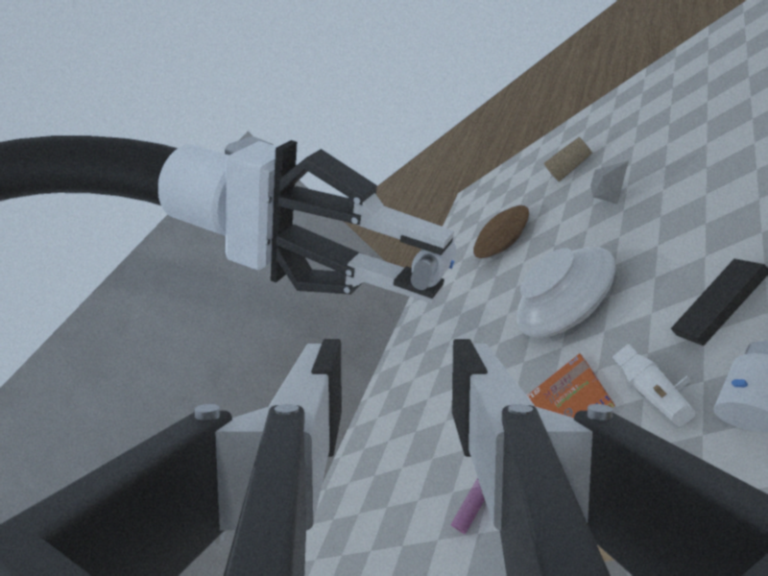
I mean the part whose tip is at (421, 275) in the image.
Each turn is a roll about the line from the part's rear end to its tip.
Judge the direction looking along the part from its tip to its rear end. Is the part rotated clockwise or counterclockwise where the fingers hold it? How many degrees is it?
Clockwise, 5 degrees

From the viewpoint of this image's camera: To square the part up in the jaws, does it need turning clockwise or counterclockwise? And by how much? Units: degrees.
Counterclockwise, 5 degrees

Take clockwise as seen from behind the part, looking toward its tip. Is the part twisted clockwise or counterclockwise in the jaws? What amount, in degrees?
Counterclockwise, 5 degrees
